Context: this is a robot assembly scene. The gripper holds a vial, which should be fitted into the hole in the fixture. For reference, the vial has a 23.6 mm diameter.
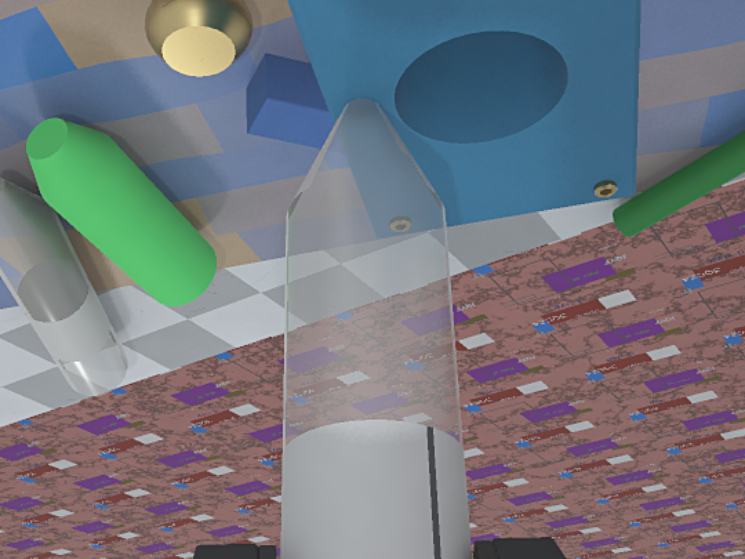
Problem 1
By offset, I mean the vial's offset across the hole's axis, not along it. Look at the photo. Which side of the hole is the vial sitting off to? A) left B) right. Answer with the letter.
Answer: A

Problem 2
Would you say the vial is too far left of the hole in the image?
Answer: Yes

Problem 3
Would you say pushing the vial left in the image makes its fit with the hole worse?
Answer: Yes

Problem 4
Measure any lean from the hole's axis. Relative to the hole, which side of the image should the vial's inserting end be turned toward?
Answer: Left

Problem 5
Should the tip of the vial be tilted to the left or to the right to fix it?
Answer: The tip should be tilted to the left.

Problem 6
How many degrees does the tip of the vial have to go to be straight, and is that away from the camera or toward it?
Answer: 3°, toward the camera

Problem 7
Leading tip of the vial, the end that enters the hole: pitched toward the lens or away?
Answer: Away
